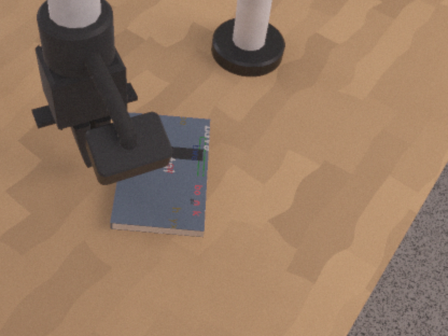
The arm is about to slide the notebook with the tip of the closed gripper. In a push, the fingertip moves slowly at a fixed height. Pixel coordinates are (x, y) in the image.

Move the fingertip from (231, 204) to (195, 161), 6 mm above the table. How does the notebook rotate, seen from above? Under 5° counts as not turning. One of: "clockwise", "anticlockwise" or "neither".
anticlockwise
